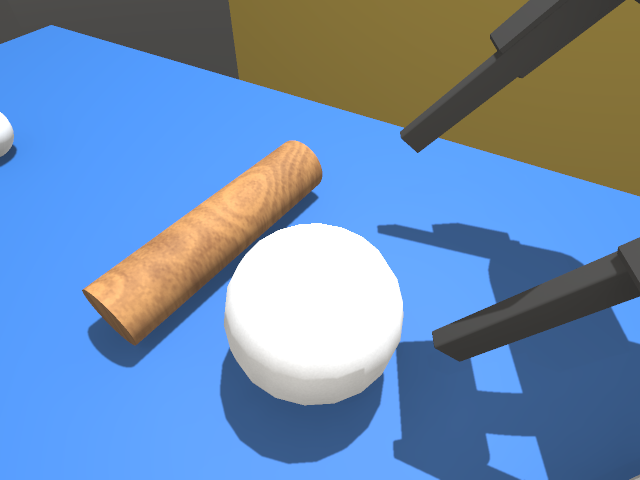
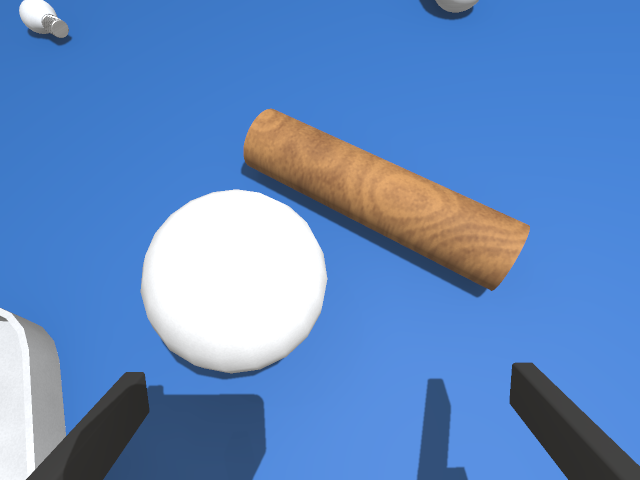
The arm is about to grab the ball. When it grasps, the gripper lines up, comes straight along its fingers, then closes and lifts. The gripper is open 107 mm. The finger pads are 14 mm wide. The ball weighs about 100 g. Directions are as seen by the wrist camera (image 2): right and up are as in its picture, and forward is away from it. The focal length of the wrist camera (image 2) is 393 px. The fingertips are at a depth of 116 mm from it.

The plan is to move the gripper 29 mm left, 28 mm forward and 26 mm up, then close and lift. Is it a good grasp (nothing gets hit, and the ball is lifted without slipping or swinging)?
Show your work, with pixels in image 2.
Open fingertips: (102, 291) and (394, 283)
Their height above the table: 42 mm
Way in: clear.
The fingers overlap it by 25 mm from their tips.
Width at the pads: 64 mm
Once gripped, the pads press on it about 15° from head-on.
Weight: about 100 g
Center of mass: (238, 279)
The pads can hold that.
Answer: Yes
